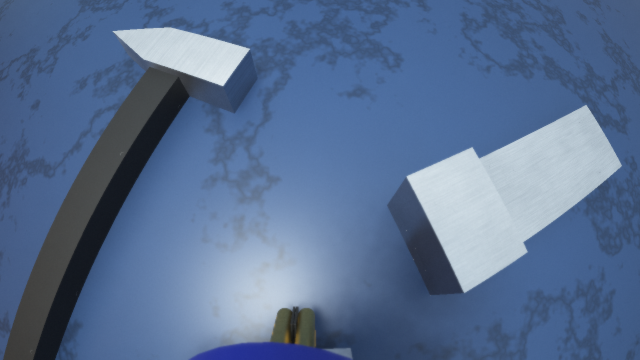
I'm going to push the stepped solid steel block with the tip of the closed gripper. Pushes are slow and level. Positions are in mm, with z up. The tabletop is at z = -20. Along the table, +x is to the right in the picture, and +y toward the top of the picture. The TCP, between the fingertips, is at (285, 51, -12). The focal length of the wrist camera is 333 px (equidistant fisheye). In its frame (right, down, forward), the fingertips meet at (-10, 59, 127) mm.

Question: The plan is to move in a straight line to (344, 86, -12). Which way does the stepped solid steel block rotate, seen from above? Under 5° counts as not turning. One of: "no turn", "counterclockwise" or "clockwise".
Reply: no turn
